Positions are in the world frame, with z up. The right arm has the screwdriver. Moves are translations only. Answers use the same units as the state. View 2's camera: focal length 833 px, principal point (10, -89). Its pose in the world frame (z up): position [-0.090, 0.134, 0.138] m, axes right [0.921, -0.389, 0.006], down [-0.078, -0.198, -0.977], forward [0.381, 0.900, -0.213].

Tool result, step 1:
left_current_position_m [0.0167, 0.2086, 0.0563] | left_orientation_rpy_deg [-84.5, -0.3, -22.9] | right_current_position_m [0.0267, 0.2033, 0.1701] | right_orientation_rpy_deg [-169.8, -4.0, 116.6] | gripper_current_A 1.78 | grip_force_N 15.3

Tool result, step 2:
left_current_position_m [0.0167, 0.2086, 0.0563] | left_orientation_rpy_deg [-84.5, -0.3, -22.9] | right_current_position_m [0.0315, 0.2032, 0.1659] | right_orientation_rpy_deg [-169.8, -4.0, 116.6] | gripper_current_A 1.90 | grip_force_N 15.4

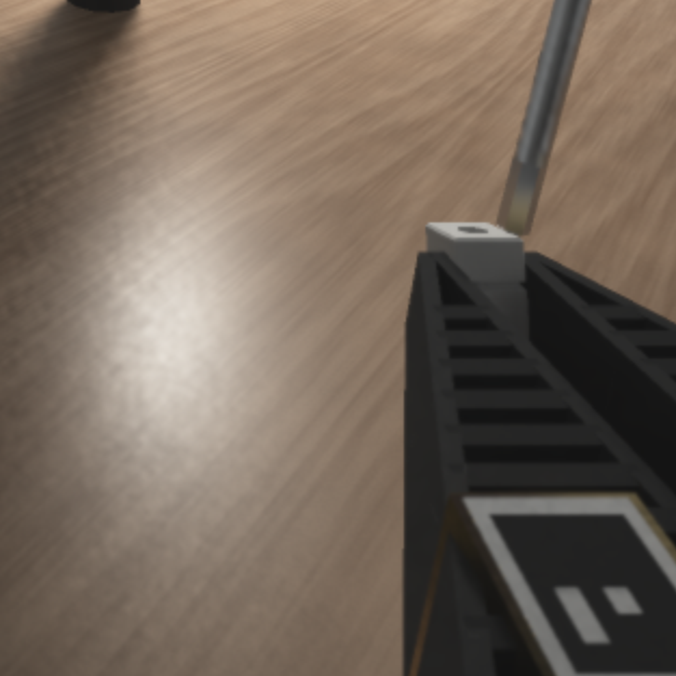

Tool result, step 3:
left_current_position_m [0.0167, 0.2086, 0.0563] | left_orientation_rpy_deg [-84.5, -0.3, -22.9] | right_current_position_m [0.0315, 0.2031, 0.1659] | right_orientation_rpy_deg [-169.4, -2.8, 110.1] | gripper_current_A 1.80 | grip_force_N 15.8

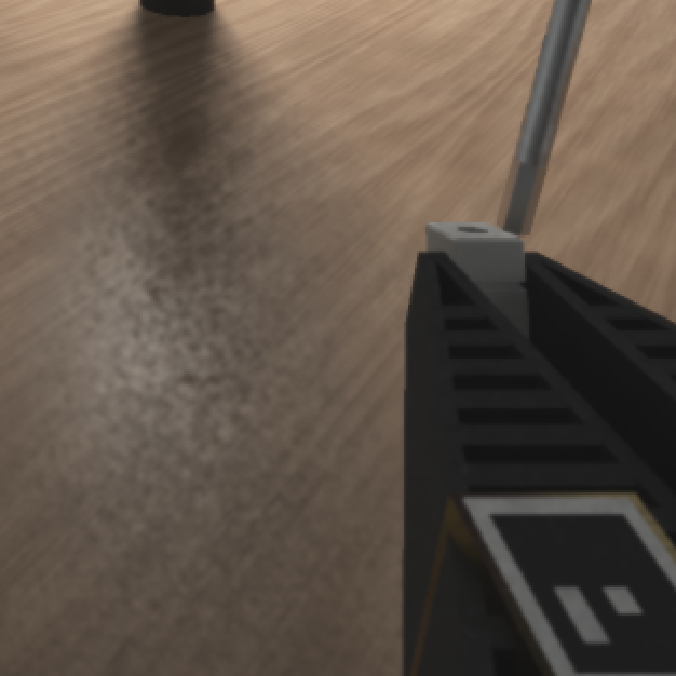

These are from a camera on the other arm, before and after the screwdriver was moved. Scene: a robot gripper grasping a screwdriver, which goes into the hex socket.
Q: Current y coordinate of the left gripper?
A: 0.2086 m
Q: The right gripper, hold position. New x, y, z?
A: [0.0315, 0.2031, 0.1659]
